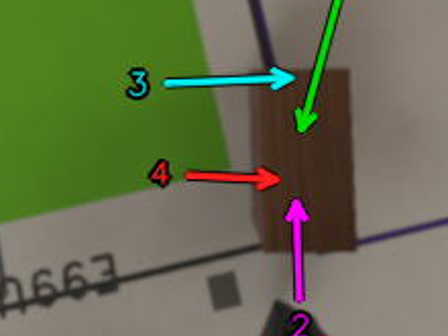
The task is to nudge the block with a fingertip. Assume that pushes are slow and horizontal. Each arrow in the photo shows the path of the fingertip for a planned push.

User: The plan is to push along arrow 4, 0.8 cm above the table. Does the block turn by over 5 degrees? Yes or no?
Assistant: Yes
